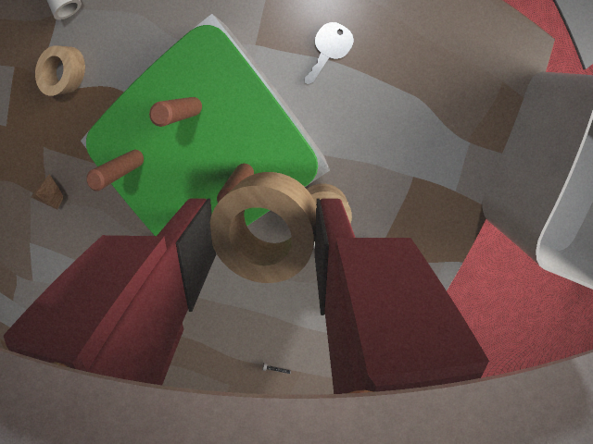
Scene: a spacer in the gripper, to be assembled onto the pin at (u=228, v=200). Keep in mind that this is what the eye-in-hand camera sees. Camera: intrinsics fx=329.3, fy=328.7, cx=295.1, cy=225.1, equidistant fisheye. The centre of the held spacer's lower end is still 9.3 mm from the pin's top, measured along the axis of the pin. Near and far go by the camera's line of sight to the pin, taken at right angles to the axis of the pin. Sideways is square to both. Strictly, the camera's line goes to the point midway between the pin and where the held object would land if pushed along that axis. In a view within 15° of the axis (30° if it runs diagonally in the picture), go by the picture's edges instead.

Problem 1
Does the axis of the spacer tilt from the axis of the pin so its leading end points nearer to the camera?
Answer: Yes
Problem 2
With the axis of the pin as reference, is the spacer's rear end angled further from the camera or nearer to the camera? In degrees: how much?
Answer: Further, 3°
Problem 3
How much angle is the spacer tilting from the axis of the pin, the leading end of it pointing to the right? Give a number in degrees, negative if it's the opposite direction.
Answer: 8
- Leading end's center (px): (271, 217)
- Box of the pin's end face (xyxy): [219, 191, 237, 209]
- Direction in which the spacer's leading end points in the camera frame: [0.15, -0.40, 0.90]
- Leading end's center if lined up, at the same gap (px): (223, 209)
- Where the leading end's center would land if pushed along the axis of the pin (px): (272, 208)
